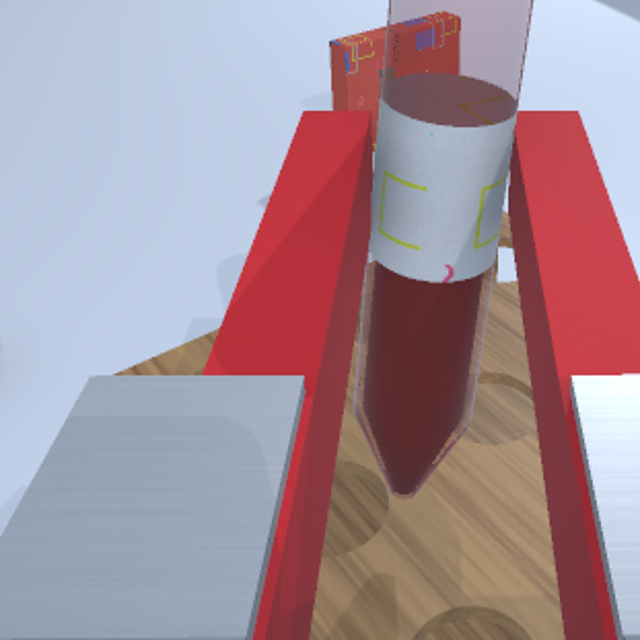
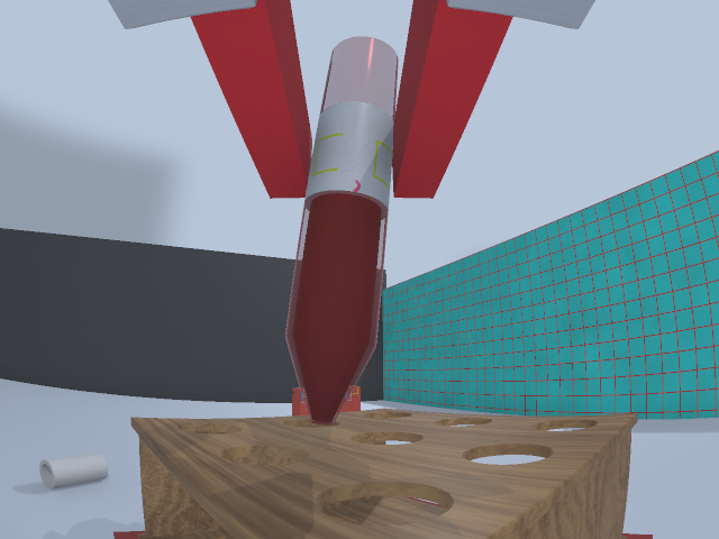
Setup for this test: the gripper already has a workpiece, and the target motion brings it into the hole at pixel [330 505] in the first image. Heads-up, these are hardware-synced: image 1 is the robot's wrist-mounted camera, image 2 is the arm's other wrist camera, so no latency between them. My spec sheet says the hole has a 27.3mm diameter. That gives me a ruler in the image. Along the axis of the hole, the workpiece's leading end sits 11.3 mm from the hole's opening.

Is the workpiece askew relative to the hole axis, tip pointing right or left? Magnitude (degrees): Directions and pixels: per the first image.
left, 6 deg

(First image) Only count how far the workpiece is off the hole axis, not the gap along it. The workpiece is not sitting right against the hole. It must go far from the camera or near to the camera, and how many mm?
Far from the camera, by 7.4 mm.

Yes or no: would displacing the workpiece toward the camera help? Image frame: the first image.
No
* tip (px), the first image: (403, 487)
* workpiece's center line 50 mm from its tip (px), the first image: (425, 301)
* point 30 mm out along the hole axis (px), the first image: (325, 404)
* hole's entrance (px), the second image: (264, 454)
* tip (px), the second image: (321, 423)
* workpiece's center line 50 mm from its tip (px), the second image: (341, 251)
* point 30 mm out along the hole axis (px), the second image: (265, 356)
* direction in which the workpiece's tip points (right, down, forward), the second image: [-0.10, 0.96, -0.25]
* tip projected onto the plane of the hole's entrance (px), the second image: (321, 461)
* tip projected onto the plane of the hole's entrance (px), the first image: (404, 525)

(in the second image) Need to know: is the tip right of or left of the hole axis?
right

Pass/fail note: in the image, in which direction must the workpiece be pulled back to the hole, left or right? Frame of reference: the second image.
Left
